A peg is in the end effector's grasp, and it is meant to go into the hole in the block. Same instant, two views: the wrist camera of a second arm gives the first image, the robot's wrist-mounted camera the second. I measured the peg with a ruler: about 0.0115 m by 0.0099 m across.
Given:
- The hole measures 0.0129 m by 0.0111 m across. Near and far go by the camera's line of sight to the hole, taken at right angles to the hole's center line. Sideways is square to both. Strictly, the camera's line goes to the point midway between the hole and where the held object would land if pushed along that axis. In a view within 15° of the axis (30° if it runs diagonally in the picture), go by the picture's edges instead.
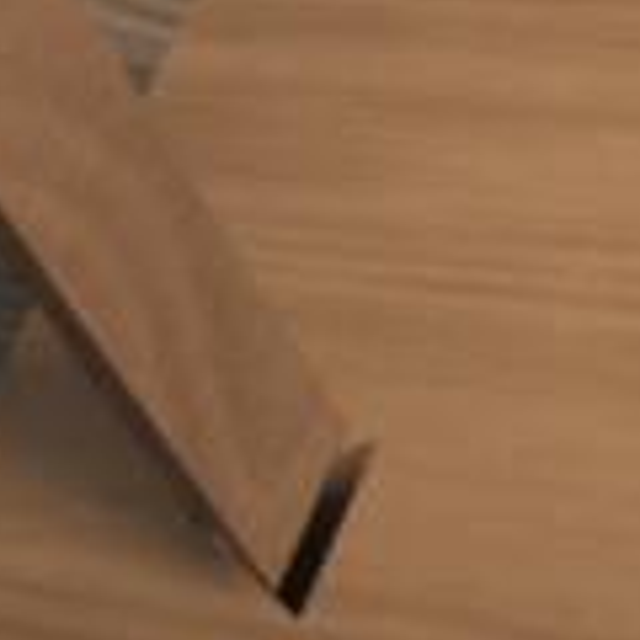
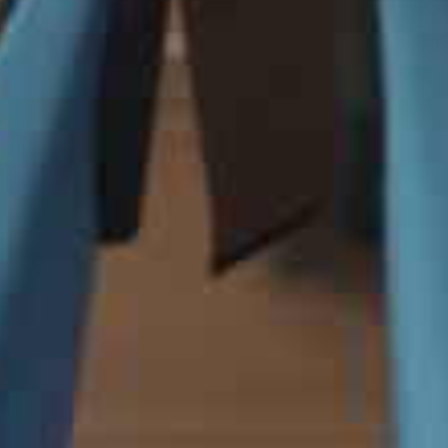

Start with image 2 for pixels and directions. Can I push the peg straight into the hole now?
Yes. It's lined up and straight, so slide it straight in.
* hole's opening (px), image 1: (285, 520)
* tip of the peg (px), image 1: (264, 500)
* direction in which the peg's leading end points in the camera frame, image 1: [0.25, 0.64, 0.73]
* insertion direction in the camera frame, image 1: [0.26, 0.64, 0.73]
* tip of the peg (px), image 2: (260, 185)
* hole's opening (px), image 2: (257, 197)
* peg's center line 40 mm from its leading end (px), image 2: (246, 9)
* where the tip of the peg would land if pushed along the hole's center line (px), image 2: (261, 194)
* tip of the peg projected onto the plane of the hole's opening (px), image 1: (279, 523)
